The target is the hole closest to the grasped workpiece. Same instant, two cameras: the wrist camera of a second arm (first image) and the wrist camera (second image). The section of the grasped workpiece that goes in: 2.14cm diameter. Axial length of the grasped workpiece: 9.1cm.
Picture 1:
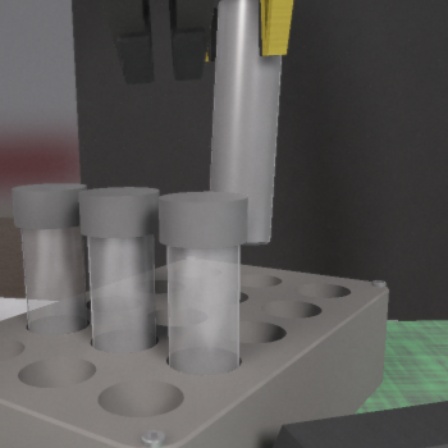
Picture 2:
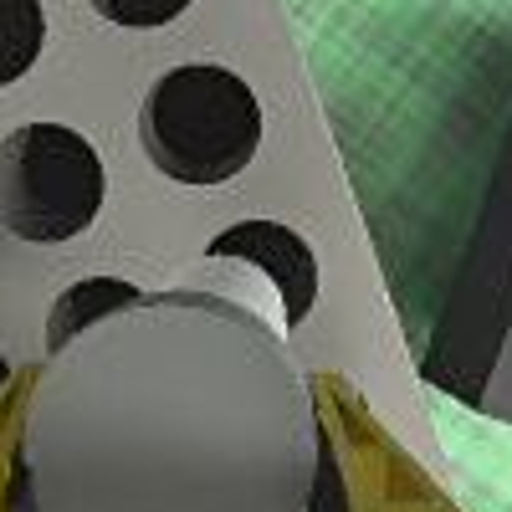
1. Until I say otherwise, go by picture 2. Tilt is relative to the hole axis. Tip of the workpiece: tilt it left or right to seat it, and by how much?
Left by 3°
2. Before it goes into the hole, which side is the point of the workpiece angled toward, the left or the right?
It's angled toward the right.
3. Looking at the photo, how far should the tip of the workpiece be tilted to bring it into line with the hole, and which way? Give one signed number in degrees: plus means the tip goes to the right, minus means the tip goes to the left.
-3°
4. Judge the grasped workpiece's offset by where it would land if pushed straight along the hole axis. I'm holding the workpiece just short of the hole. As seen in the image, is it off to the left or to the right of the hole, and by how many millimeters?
To the left, 7 mm
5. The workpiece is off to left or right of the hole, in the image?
Left
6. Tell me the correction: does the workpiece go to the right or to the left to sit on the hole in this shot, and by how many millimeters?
To the right, 7 millimeters
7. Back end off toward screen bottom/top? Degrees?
Toward screen top, 6°
